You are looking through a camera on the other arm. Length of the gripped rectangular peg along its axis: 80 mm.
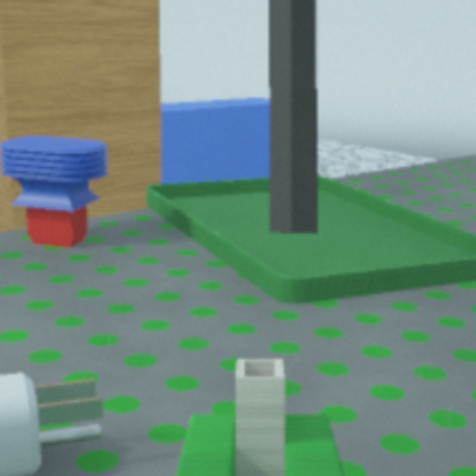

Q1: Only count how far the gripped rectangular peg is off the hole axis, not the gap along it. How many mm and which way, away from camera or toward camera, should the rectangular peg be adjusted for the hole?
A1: 4.8 mm away from the camera.
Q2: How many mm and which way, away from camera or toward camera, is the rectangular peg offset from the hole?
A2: 4.8 mm toward the camera.
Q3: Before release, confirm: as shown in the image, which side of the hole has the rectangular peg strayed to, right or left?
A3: Right
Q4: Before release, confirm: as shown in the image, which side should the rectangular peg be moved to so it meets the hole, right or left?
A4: Left
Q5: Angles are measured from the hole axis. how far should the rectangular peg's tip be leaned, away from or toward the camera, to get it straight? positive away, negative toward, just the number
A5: +5°
